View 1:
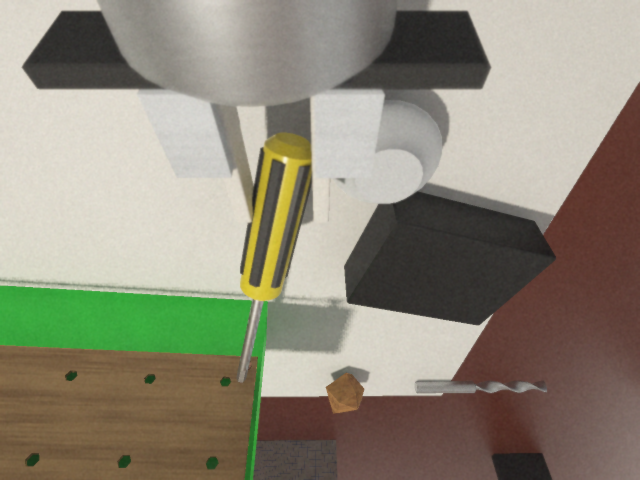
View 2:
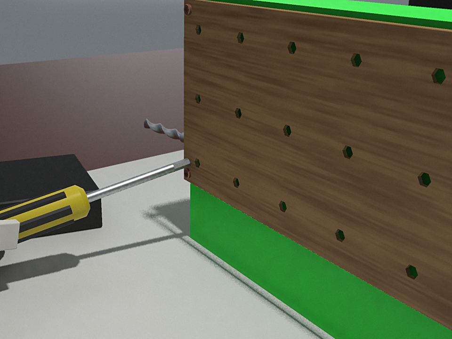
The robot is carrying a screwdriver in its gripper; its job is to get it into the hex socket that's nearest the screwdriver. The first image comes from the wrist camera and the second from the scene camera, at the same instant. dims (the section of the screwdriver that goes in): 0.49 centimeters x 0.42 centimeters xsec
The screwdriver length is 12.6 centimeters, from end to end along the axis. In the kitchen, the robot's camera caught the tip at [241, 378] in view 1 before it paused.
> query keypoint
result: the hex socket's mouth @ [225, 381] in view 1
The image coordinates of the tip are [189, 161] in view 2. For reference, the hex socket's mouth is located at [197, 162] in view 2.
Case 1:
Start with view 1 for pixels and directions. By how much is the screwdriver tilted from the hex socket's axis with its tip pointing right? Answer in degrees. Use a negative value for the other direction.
-10

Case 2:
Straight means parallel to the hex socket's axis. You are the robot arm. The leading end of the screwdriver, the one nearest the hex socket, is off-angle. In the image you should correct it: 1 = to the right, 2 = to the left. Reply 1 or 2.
1

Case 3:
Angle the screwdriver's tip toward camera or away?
away

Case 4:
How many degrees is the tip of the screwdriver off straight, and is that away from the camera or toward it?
10°, toward the camera

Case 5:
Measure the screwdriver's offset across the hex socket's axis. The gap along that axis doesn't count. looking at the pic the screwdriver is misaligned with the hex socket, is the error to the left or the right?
to the right
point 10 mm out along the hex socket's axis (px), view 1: [224, 372]
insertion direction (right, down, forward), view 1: [-0.12, 0.69, 0.72]
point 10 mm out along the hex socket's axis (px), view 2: [181, 166]
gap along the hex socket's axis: 0.7 mm
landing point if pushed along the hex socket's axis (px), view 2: [190, 161]
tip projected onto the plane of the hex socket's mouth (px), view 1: [241, 379]
